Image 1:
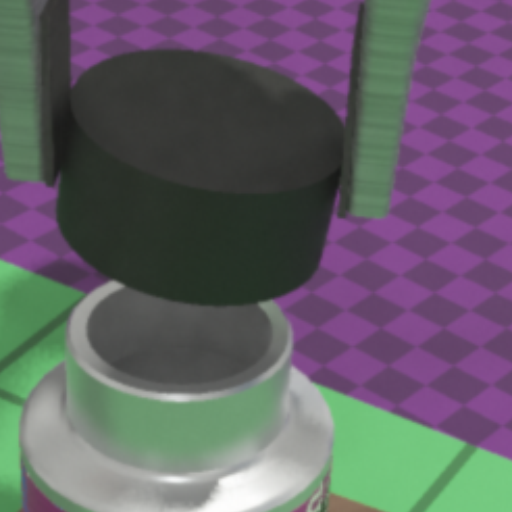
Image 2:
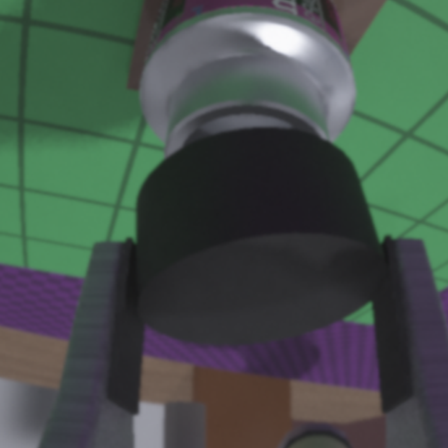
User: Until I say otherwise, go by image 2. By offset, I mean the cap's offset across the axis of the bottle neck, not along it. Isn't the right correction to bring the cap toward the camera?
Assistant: No

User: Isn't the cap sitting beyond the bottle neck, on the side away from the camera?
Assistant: No

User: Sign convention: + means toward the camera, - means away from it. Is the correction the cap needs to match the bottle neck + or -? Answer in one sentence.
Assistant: The correction is -.

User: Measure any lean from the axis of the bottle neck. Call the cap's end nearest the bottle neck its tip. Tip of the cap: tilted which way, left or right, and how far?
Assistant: 8° to the left
